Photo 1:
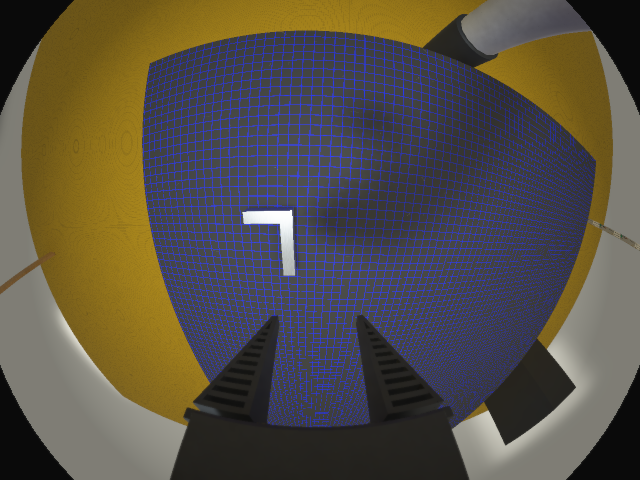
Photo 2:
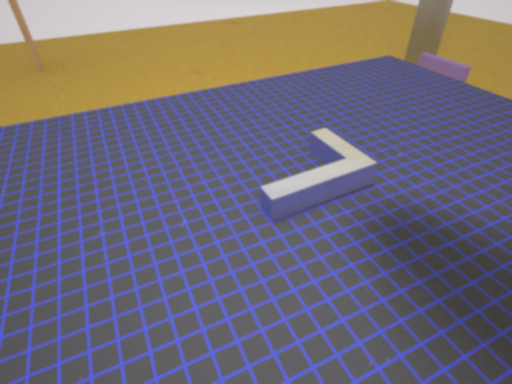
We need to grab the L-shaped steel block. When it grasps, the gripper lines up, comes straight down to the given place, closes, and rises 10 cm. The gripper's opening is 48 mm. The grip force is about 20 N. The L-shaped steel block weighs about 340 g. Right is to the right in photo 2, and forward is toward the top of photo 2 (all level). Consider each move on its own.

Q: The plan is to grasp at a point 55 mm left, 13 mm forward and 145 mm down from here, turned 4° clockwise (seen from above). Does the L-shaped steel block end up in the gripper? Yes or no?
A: No

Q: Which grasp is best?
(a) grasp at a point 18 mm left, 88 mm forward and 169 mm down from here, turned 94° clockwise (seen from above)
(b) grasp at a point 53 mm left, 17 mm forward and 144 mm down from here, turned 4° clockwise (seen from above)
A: (a)

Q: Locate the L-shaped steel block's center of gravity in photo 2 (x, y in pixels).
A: (325, 172)

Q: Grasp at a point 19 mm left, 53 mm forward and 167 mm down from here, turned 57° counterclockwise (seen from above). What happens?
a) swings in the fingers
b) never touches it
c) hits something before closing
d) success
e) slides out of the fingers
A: c

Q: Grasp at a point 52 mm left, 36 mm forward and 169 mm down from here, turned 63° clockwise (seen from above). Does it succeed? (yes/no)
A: no

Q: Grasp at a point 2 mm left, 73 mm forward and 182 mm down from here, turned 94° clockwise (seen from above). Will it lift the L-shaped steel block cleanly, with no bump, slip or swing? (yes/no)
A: no

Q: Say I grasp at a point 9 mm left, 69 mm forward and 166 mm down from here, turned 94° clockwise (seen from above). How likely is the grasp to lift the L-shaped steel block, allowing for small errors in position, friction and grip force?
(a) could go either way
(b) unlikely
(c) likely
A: c
